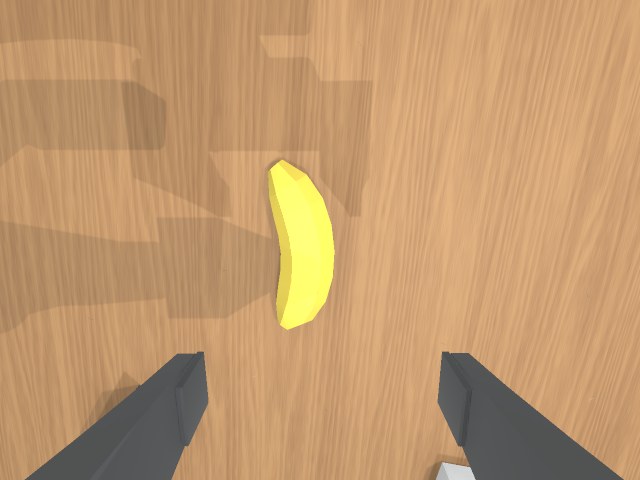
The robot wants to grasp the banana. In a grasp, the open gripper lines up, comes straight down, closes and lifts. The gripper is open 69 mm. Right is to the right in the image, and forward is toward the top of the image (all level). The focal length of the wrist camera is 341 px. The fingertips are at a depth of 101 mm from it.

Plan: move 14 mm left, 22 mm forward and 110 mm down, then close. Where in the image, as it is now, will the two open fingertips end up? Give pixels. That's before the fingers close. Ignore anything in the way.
(240, 228) and (356, 227)

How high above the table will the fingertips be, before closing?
10 mm

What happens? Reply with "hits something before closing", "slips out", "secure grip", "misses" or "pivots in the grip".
secure grip

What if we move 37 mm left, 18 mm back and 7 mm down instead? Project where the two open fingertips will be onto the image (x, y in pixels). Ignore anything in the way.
(105, 412) and (314, 412)

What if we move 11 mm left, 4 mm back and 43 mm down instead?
(215, 322) and (379, 321)

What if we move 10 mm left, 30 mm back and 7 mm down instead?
(192, 439) and (395, 439)

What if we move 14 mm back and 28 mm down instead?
(233, 361) and (411, 361)
